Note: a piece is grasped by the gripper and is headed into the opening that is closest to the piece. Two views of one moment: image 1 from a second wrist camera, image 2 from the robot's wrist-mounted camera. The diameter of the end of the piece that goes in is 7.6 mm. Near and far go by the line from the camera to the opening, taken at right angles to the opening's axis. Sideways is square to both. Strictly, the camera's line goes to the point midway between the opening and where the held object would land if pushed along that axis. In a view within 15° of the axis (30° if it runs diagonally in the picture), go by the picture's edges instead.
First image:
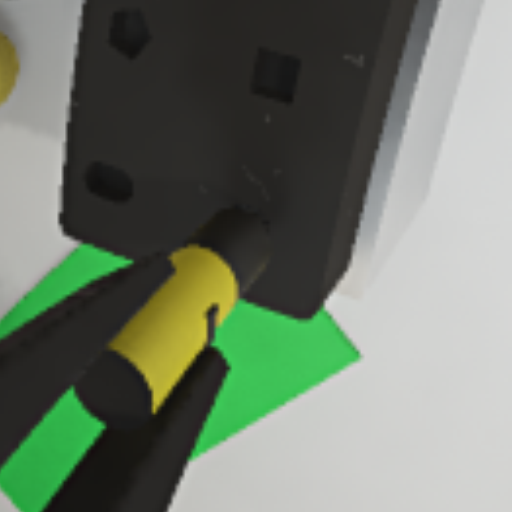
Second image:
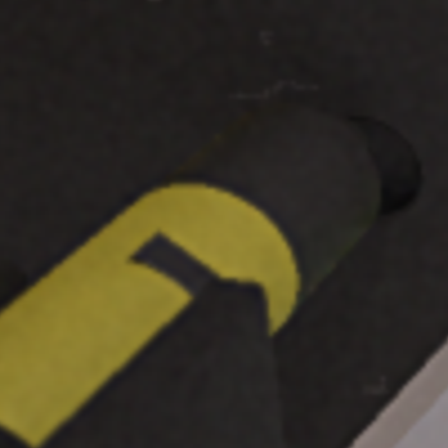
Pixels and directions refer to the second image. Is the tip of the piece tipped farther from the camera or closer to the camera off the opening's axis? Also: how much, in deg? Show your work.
Tip at [328, 152]
30 mm back along its center line: [142, 329]
If it were straight, that would be at [123, 327]
The difference has a component of 11.1 px closer to the camera
At about 12.52 px/mm, that's 11.1 / 12.52 = 0.9 mm
Its tail end leans asin(0.9 / 30) = 2° that way, so its tip points farther from the camera
Answer: 2 deg farther
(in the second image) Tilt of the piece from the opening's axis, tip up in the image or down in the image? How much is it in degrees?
2 deg up
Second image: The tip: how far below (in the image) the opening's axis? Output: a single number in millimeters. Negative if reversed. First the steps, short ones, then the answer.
Tip at [328, 152], opening at [365, 170]
Gap along the axis ≈ 4.9 mm
Pushed straight in, it lands at [354, 129]
Its miss has a component of 38.0 px up in the image
Scale that way ≈ 12.76 px/mm
Offset = 38.0 / 12.76 = 3.0 mm
Answer: -3.0
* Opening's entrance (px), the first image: [245, 229]
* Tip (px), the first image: [249, 229]
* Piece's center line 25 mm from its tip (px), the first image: [189, 296]
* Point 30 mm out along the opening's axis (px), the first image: [170, 302]
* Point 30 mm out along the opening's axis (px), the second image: [179, 340]
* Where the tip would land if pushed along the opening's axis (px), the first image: [259, 219]
